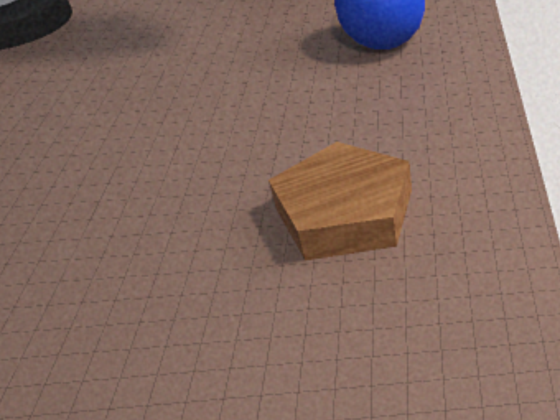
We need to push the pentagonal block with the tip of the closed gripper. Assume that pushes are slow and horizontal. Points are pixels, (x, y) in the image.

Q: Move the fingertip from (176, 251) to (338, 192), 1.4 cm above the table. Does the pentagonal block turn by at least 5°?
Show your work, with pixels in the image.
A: In the image, it goes mostly right.
The center of mass is at (344, 199). Projected to the push's height, it's at (342, 190).
The push's line passes through the center of mass.
Pushing right, through the center of mass, slides it with almost no turn.
Answer: No.
